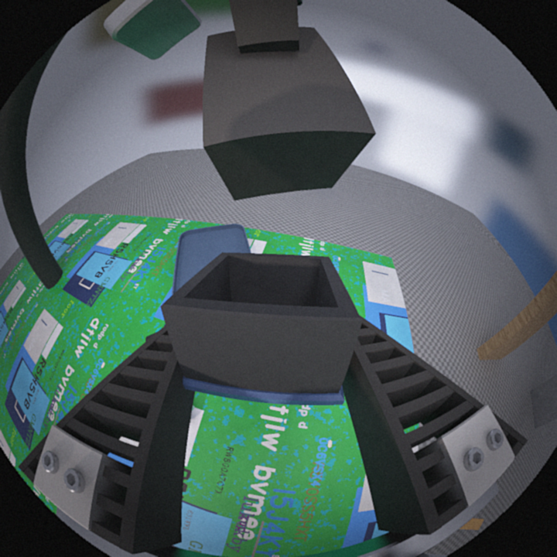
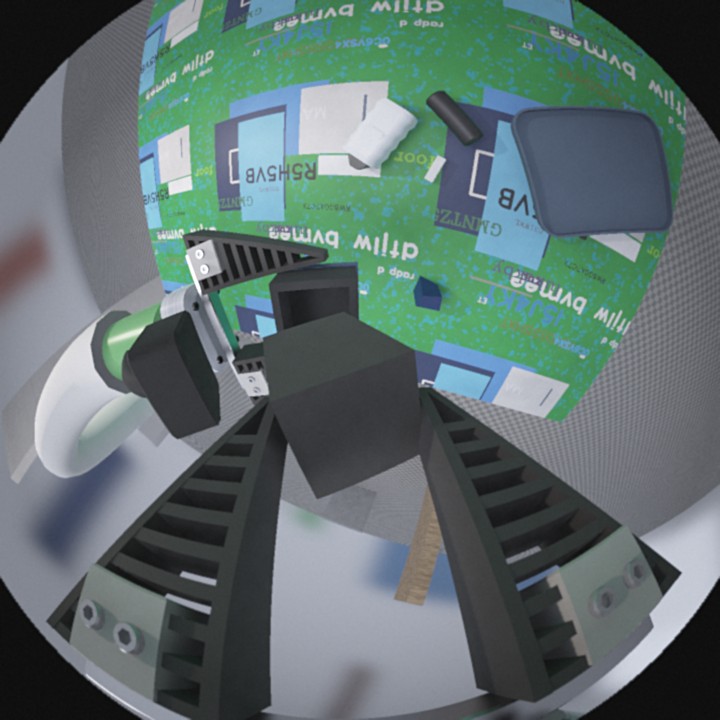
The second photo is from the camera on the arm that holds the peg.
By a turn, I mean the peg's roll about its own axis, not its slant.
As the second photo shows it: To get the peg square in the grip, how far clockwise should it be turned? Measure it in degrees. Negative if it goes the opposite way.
10
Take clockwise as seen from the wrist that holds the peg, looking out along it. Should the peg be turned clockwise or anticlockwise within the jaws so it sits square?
Clockwise
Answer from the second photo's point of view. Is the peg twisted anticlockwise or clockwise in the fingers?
Anticlockwise
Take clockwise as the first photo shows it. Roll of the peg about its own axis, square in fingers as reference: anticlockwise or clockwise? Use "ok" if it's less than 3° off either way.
Clockwise
